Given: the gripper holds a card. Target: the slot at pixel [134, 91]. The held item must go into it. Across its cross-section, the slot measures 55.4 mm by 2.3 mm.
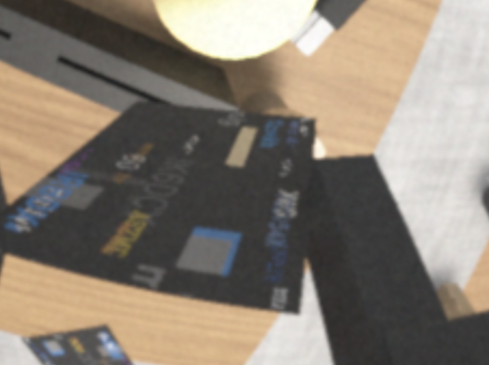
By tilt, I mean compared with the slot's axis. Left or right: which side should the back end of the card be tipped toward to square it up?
Right
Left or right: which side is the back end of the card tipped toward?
Left
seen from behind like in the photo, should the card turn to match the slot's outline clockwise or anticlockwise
clockwise
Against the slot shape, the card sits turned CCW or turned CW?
CCW
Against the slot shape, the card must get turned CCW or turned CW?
CW
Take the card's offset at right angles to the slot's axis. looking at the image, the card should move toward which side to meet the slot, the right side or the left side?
the left side
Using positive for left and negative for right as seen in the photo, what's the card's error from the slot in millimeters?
-27.1 mm
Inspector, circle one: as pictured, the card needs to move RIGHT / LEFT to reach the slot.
Left
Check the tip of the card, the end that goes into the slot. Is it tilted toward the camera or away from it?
Away from it
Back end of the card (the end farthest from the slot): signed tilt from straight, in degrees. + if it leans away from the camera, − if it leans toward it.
-10°
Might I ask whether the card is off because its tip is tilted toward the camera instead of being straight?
No
